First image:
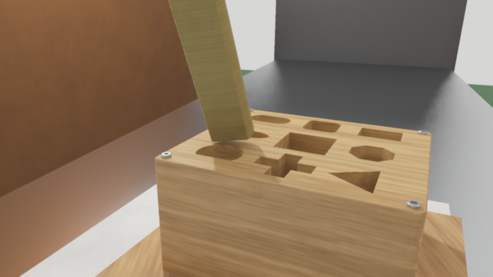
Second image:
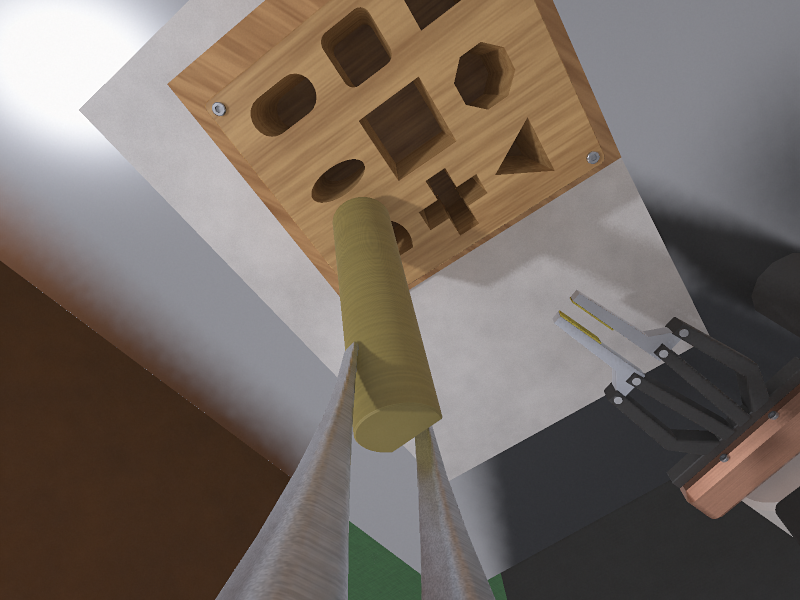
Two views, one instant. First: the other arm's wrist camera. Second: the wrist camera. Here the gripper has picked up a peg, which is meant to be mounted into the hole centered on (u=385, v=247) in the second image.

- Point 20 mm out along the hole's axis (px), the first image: (219, 119)
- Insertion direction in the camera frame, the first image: [-0.01, 0.95, 0.33]
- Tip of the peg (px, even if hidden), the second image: (361, 221)
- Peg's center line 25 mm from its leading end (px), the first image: (223, 98)
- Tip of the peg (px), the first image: (232, 133)

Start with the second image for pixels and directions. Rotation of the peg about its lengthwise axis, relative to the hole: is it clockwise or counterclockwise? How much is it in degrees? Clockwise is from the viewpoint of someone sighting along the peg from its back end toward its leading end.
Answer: 14 deg counterclockwise

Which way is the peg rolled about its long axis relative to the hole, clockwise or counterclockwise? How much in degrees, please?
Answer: 14 deg counterclockwise
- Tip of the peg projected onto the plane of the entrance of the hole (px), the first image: (232, 142)
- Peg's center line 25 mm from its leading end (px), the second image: (367, 253)

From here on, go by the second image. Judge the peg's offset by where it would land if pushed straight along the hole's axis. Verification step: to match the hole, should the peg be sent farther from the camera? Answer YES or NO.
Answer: YES

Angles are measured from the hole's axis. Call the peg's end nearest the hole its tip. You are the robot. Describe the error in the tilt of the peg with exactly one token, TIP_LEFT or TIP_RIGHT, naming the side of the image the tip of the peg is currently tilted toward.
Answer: TIP_LEFT

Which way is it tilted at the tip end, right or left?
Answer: left
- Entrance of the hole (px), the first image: (219, 152)

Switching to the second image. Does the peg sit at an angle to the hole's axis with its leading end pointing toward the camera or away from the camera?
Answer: Toward
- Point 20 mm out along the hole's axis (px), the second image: (385, 260)
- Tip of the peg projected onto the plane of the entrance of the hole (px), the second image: (362, 218)
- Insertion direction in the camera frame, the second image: [-0.03, -0.42, 0.90]
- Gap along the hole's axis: 0.006 m

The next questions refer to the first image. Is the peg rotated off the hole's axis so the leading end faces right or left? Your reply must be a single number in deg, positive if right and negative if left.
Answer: 13

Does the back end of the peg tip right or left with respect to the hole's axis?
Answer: Left

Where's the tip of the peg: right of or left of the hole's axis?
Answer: Right
